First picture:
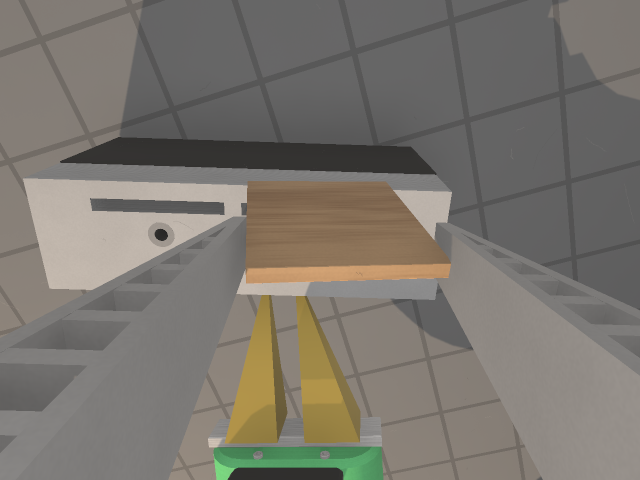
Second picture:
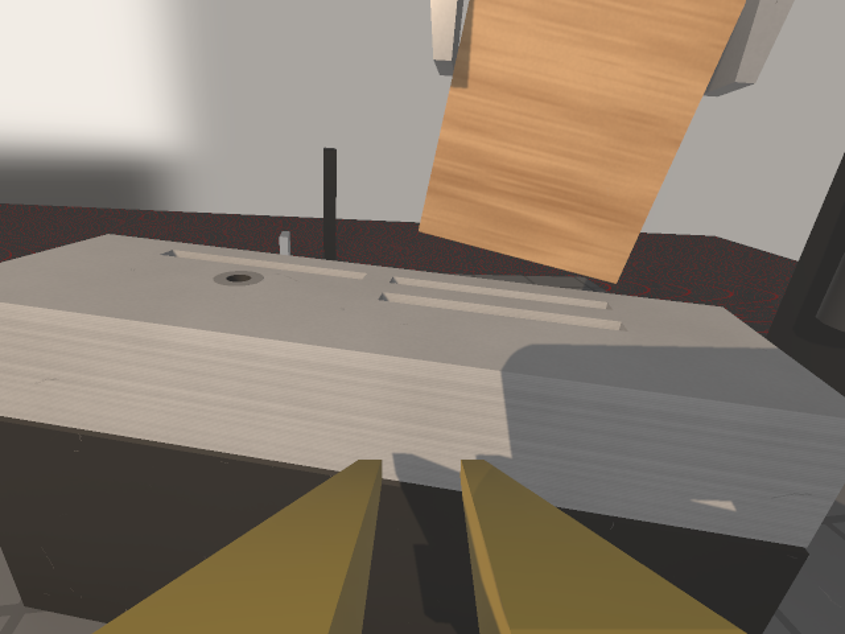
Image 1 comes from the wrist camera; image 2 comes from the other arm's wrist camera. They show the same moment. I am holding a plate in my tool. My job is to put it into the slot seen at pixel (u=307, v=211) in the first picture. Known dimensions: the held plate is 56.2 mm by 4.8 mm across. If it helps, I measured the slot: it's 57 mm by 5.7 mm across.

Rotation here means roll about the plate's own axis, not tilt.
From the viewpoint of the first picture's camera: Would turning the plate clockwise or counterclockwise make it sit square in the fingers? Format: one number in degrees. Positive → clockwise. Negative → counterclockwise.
-1

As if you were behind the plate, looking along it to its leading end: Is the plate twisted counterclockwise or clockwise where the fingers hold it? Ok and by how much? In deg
Clockwise, 1 degree

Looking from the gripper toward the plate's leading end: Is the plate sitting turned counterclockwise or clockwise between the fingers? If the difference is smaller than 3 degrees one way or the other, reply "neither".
neither
